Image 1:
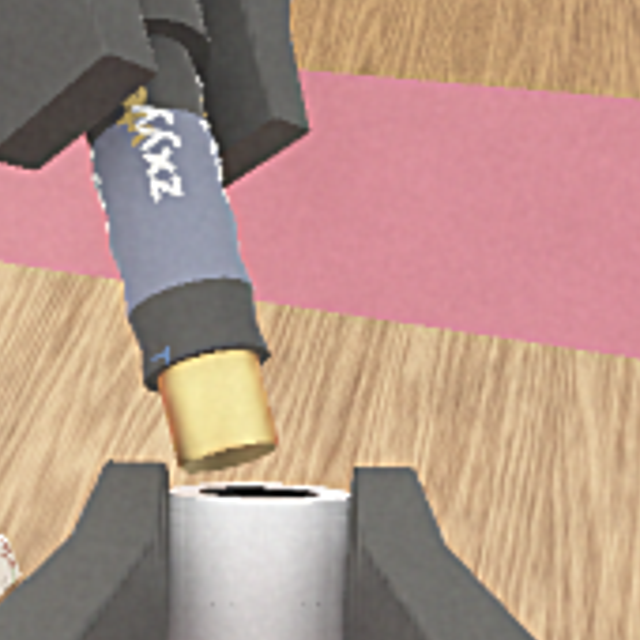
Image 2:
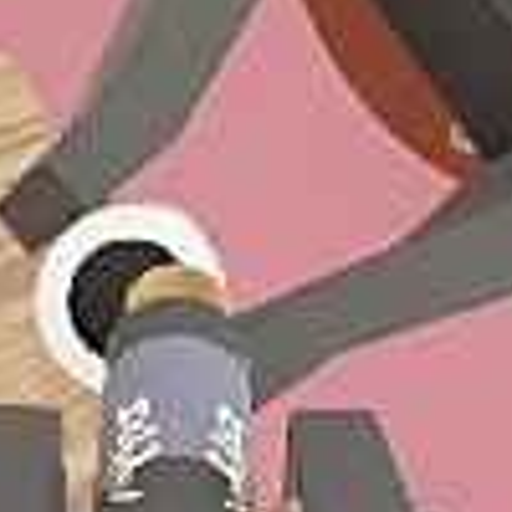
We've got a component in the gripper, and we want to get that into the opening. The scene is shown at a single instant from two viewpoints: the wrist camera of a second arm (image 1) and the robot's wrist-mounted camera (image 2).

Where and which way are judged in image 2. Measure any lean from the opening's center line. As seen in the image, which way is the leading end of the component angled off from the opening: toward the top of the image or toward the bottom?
top
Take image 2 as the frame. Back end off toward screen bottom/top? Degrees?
Toward screen bottom, 21.6°
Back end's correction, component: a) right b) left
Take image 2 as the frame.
a
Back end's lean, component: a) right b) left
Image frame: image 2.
b
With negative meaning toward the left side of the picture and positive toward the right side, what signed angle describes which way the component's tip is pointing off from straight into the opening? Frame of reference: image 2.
+1.7°
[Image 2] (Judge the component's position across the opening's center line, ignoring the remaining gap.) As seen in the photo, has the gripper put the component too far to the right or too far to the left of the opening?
It has put it too far to the right.
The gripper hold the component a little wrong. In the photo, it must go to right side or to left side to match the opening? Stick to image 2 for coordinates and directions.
Left side
